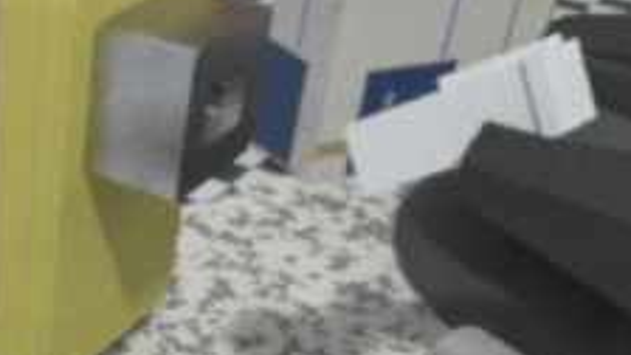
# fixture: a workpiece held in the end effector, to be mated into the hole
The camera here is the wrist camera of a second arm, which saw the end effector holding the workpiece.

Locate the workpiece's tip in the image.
[369, 154]
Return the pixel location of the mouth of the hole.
[224, 104]
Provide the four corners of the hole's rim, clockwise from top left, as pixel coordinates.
[210, 85], [248, 59], [238, 123], [200, 150]
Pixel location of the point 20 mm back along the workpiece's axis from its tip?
[527, 99]
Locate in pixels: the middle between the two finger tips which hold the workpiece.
[504, 102]
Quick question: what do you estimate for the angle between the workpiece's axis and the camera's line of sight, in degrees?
64.7 degrees
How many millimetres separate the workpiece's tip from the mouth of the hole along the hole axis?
21.3 mm
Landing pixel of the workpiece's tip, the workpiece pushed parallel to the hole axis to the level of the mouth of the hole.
[217, 108]
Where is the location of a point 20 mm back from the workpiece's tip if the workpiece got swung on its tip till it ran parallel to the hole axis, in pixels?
[527, 201]
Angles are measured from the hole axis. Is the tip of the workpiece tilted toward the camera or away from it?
away
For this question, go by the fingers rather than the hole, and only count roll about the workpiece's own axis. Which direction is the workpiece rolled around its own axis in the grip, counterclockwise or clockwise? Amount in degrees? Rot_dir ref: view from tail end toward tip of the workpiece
Clockwise, 23.5 degrees
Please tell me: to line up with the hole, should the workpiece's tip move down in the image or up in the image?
Up
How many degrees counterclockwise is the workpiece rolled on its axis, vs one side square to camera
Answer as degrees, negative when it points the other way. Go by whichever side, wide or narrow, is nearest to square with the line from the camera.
1.9
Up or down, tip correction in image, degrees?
Up 31.6°
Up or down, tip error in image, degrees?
Down 31.6°
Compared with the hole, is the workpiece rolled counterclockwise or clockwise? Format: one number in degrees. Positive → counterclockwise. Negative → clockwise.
-9.0
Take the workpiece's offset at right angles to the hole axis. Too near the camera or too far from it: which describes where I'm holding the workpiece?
Too near the camera.
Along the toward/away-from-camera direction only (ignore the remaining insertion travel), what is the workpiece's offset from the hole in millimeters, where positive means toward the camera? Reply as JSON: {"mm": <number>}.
{"mm": 1.9}
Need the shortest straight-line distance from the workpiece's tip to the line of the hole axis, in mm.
2.0 mm
